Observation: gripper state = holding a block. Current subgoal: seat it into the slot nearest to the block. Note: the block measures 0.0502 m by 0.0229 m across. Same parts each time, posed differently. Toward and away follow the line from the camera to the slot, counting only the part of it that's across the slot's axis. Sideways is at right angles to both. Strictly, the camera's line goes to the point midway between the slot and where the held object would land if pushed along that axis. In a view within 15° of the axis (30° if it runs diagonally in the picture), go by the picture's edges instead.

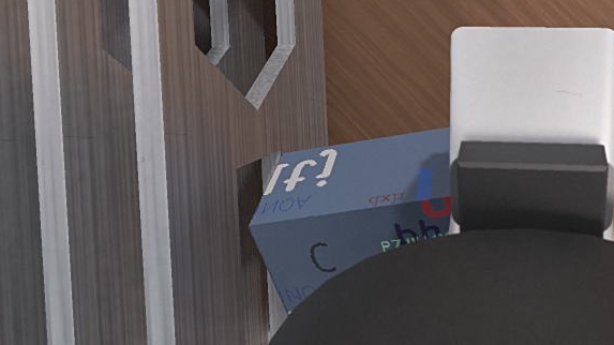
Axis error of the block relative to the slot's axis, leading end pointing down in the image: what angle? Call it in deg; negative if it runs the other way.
7

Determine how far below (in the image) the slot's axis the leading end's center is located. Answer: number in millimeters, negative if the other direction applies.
1.6

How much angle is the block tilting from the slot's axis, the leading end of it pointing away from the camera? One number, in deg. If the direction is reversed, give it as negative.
2

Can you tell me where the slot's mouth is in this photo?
[265, 271]

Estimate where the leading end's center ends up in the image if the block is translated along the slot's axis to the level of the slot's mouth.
[258, 279]

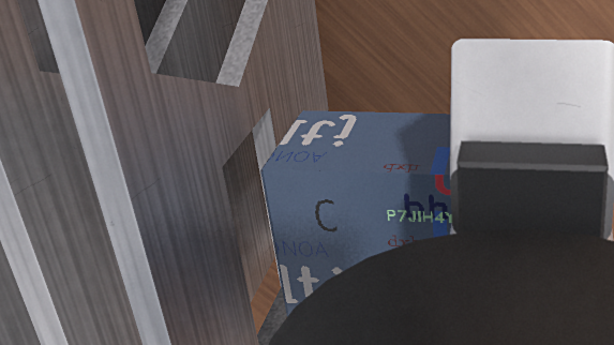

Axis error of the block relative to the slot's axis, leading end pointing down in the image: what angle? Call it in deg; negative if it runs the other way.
0

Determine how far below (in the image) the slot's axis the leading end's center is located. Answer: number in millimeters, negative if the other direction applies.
0.0

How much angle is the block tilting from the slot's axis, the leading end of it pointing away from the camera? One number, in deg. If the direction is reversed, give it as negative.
0

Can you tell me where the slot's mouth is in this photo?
[266, 236]

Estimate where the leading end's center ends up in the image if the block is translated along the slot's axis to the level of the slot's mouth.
[266, 236]

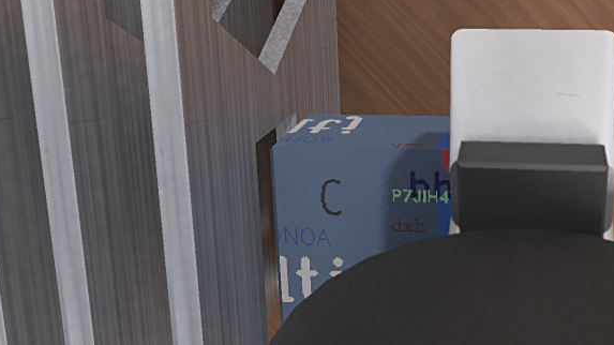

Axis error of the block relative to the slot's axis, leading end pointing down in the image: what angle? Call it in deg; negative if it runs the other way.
0

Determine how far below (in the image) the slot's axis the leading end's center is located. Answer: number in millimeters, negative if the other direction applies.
0.3

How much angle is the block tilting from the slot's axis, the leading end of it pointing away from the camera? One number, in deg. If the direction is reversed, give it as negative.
0

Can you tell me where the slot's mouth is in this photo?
[284, 239]

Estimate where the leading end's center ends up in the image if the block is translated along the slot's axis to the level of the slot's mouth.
[284, 241]

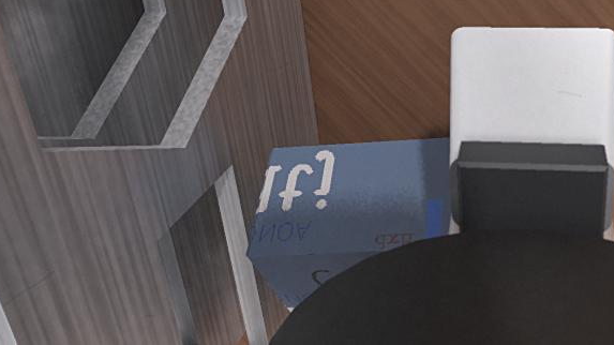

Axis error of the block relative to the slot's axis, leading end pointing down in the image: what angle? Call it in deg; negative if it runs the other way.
10

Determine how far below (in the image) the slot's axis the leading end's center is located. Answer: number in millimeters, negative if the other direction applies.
-11.3

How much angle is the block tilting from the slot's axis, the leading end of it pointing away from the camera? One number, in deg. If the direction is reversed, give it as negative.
-4

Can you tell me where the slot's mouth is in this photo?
[222, 308]

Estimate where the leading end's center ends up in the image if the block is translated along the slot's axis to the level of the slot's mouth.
[264, 255]

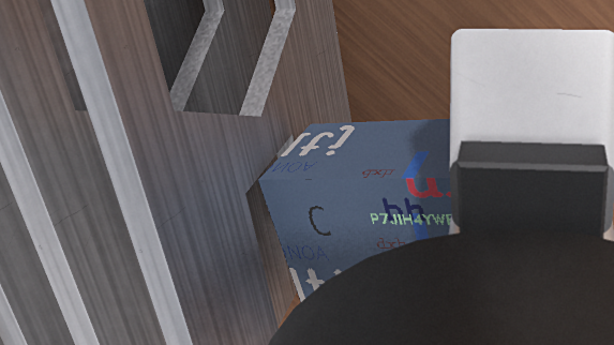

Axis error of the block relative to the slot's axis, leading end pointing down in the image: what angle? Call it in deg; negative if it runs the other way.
1

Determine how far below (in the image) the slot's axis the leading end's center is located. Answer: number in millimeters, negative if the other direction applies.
-3.3

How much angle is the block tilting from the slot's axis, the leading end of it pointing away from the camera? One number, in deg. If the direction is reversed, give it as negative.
9

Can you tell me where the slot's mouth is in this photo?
[292, 257]

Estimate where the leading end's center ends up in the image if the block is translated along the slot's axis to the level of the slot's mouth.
[297, 242]

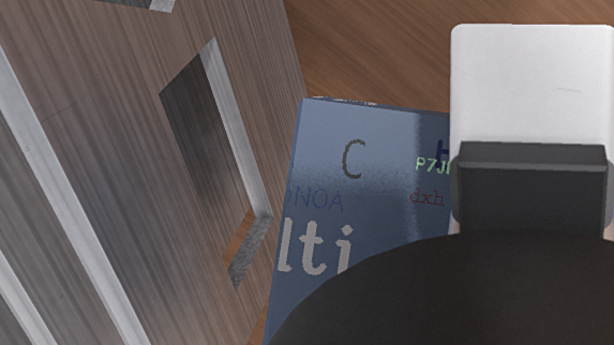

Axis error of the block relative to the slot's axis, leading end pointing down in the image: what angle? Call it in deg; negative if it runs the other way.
-8

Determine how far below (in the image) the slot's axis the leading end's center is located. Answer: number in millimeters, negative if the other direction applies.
11.2

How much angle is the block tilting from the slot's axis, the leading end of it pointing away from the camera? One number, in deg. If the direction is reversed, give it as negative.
-14

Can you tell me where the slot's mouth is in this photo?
[225, 165]

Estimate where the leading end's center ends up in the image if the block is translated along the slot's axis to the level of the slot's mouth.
[213, 219]

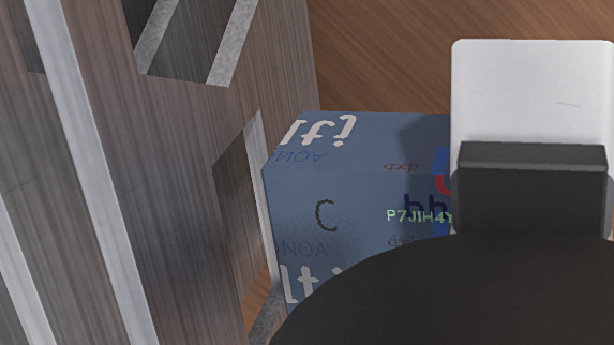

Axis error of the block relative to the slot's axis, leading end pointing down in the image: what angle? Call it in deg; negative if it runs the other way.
0

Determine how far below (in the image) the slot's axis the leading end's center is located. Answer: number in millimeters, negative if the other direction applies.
-0.1

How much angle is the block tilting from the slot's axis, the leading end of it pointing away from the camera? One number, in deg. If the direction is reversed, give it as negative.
0

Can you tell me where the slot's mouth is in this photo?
[257, 236]

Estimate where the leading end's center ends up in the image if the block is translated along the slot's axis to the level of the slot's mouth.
[256, 236]

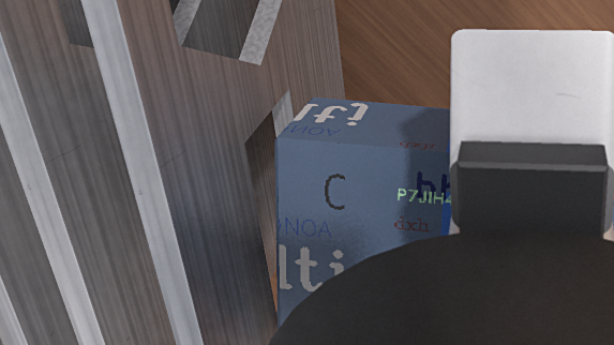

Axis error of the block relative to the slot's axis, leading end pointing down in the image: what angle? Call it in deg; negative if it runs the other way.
-2

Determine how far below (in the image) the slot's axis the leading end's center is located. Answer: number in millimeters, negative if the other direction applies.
2.0

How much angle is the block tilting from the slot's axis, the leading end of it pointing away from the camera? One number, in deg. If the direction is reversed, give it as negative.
-5

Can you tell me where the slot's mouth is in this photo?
[285, 215]

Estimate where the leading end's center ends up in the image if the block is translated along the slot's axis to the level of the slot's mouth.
[277, 225]
